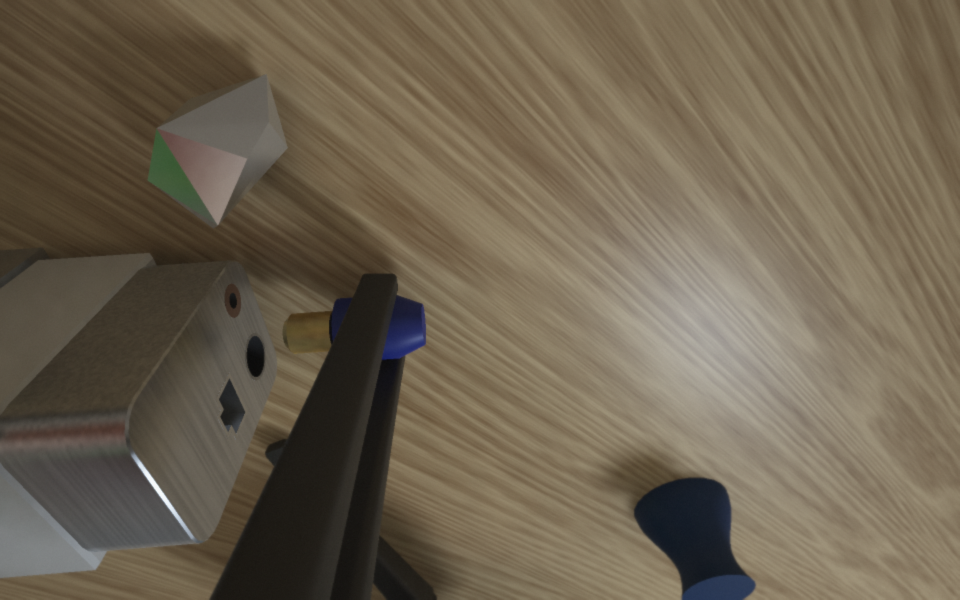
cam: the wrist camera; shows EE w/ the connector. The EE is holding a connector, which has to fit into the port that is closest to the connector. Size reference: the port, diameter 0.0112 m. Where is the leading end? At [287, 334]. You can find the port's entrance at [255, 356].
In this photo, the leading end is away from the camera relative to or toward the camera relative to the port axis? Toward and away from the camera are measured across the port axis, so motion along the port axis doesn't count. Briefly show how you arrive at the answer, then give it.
Leading end at [287, 334], port at [255, 356]
Gap along the axis ≈ 10.0 mm
Pushed straight in, it lands at [250, 336]
Its miss has a component of 4.9 px toward the camera
Scale that way ≈ 1.65 px/mm
Offset = 4.9 / 1.65 = 3.0 mm
=> toward

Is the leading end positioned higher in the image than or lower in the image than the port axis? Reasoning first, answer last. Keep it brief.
Leading end at [287, 334], port at [255, 356]
Gap along the axis ≈ 10.0 mm
Pushed straight in, it lands at [250, 336]
Its miss has a component of 20.0 px up in the image
Scale that way ≈ 3.73 px/mm
Offset = 20.0 / 3.73 = 5.4 mm
=> higher

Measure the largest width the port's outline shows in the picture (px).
41 px

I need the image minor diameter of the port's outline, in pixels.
18 px

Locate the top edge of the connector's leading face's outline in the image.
[287, 319]

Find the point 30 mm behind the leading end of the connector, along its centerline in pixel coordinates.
[400, 325]

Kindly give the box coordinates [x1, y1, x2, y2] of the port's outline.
[246, 335, 264, 377]

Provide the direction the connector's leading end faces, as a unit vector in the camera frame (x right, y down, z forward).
[-1.00, 0.07, -0.03]

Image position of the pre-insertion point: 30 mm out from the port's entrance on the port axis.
[366, 348]

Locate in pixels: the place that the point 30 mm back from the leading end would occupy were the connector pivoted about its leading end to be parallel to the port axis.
[400, 325]

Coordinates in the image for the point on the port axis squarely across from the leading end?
[292, 353]

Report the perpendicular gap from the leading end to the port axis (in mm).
6.1 mm
